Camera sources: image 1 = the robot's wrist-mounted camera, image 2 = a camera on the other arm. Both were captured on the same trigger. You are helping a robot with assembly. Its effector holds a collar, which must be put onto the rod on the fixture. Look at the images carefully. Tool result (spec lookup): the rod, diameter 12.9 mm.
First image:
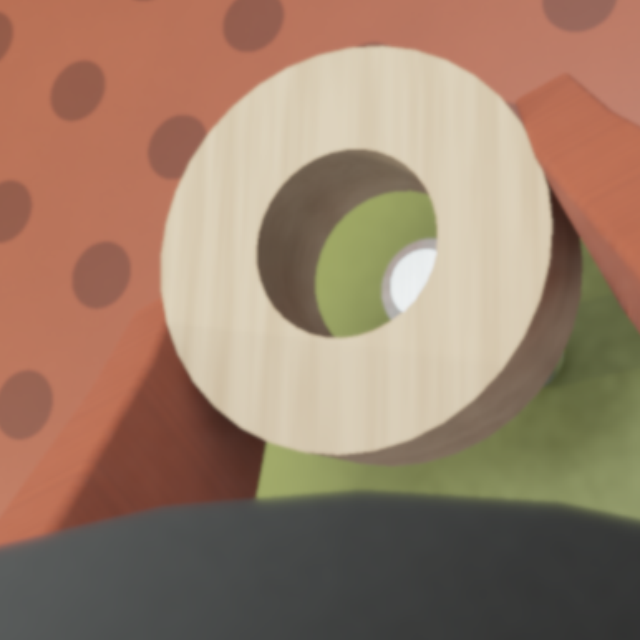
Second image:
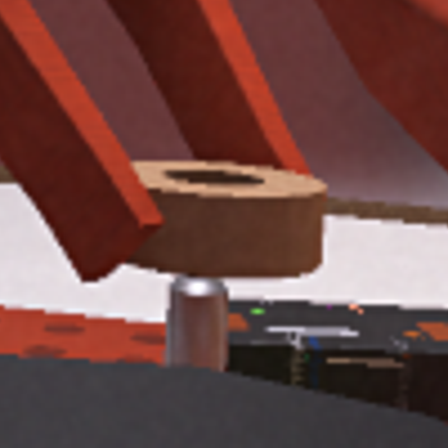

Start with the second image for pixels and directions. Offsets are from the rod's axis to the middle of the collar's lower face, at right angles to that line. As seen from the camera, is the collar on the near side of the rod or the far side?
far
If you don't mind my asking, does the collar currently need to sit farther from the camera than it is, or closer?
closer
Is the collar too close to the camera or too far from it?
Too far
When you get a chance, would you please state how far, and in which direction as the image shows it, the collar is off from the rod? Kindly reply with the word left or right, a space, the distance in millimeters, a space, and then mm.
right 1.8 mm
